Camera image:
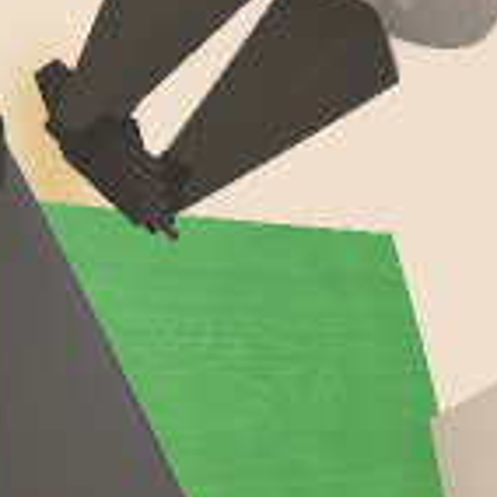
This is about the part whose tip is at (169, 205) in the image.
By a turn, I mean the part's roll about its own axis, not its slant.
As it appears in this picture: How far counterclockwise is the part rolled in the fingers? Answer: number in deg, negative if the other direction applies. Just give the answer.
-18

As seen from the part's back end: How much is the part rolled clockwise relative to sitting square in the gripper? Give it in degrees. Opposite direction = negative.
-18

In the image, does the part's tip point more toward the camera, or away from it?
toward

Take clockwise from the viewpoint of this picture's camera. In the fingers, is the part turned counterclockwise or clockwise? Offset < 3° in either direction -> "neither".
clockwise
